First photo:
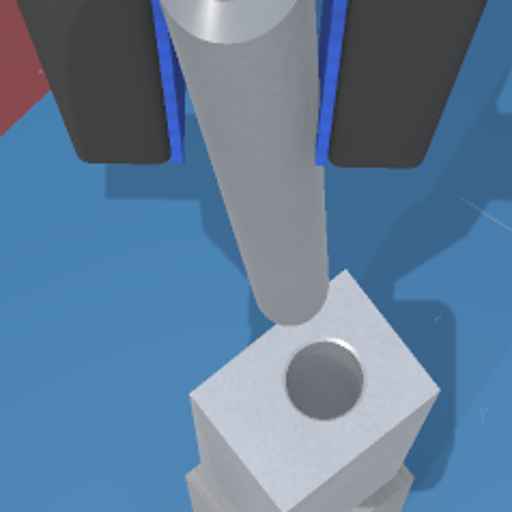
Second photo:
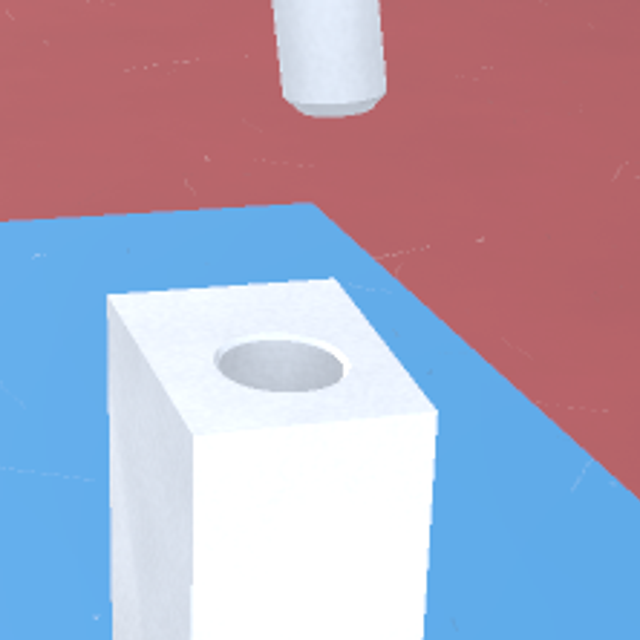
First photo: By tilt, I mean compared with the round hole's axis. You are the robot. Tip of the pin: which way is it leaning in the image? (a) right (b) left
a

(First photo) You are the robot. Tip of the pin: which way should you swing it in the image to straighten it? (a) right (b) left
b

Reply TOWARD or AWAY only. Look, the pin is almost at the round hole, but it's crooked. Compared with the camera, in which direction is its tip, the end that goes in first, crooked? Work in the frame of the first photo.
AWAY

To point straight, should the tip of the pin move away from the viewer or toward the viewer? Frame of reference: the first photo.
toward

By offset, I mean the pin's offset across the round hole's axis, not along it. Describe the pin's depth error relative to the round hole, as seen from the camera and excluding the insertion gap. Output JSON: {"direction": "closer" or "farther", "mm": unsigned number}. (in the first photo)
{"direction": "farther", "mm": 1.7}

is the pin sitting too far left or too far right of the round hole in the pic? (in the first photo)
too far left
